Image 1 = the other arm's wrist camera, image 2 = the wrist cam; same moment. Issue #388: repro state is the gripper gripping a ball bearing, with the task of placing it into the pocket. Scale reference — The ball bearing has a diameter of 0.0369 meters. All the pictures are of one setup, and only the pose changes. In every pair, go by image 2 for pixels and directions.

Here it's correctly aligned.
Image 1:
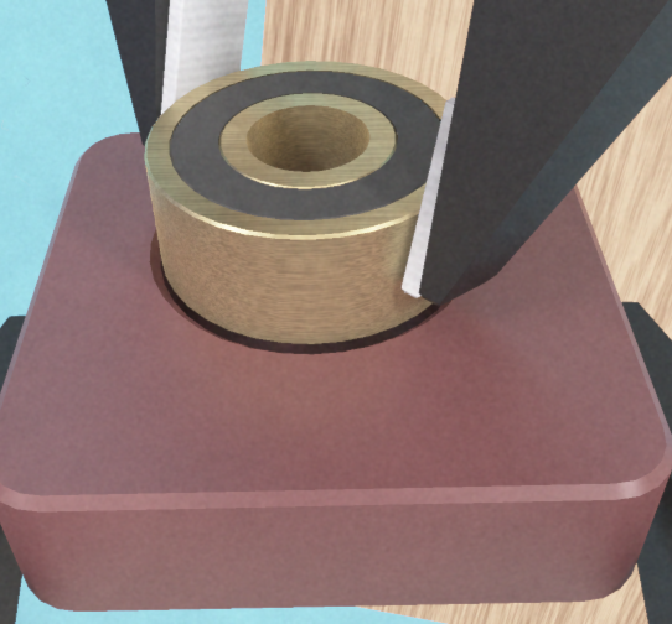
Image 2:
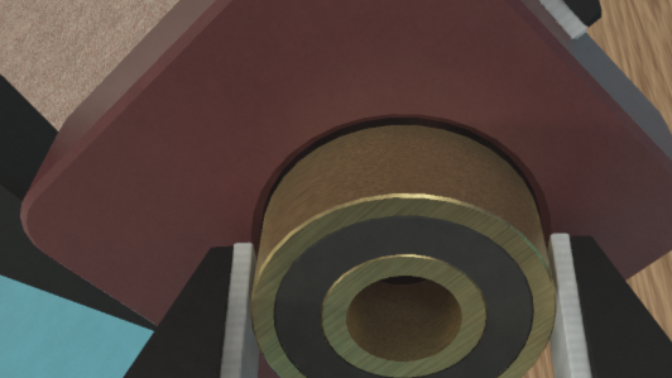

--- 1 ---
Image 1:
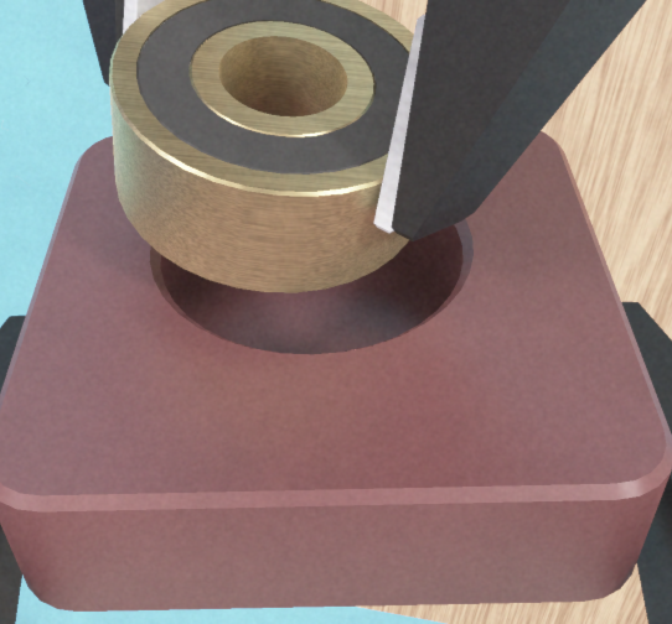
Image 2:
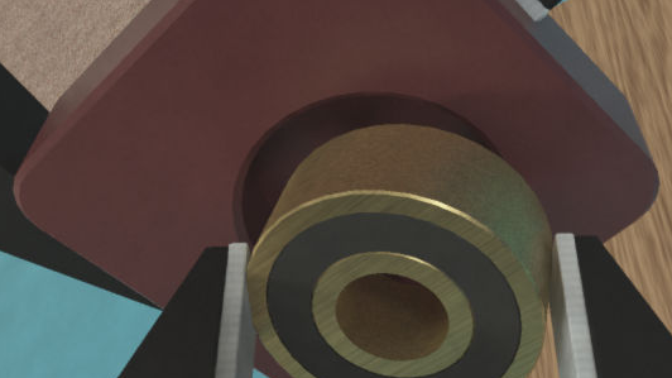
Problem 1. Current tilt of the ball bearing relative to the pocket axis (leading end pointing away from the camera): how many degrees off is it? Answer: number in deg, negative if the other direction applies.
1
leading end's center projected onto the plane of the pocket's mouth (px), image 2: (411, 209)
